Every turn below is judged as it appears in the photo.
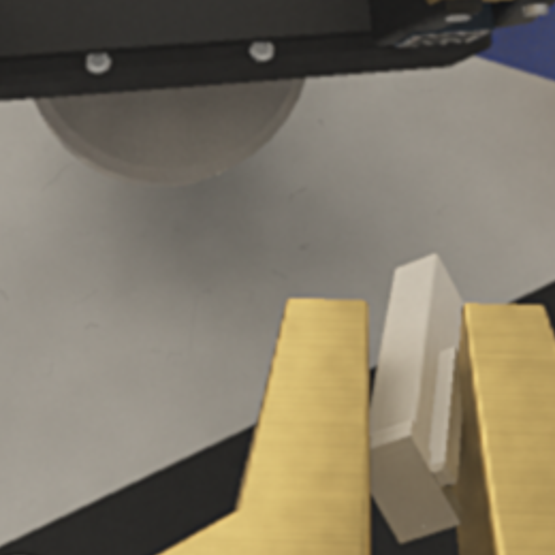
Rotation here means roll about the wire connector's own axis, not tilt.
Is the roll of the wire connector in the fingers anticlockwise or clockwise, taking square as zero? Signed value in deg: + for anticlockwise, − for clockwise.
28.5
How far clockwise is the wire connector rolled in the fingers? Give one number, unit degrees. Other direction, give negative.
-28.5
